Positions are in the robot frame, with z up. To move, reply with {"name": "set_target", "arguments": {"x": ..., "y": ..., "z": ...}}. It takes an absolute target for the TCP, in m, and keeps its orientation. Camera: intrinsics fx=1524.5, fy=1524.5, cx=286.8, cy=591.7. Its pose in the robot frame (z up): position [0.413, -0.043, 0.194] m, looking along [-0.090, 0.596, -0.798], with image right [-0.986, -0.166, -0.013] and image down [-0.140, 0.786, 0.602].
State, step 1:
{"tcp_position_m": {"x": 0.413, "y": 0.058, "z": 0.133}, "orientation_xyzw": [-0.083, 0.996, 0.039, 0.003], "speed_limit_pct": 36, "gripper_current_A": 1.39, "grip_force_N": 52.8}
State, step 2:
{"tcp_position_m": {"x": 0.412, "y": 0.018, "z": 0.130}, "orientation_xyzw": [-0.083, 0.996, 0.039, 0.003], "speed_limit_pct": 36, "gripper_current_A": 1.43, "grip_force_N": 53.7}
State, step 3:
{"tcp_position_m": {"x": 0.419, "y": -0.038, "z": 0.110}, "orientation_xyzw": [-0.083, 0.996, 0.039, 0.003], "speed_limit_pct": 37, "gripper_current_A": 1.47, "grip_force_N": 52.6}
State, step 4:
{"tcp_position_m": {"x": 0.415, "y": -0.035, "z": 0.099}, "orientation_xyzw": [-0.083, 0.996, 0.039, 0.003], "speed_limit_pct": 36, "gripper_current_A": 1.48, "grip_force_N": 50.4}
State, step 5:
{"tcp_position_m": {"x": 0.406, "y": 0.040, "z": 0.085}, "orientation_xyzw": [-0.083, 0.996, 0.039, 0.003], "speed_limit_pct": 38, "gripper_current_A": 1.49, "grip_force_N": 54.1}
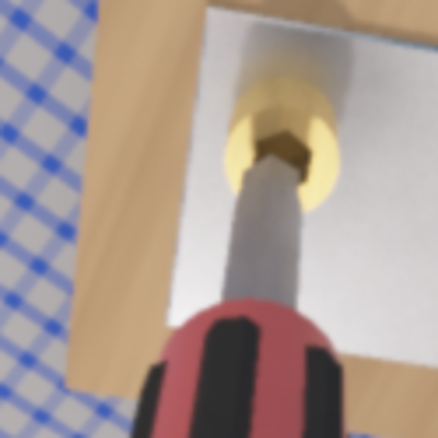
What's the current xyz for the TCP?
{"x": 0.406, "y": 0.040, "z": 0.085}
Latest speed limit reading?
38%
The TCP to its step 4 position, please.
{"name": "set_target", "arguments": {"x": 0.415, "y": -0.035, "z": 0.099}}
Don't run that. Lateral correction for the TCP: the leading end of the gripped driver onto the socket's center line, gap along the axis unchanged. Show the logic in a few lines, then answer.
Now at {"x": 0.406, "y": 0.040, "z": 0.085}
Move by {"x": -0.001, "y": -0.002, "z": 0.000}
x: 0.406 - 0.001 = 0.405
y: 0.040 - 0.002 = 0.038
z: 0.085 + 0.000 = 0.085
Final answer: {"name": "set_target", "arguments": {"x": 0.405, "y": 0.038, "z": 0.085}}
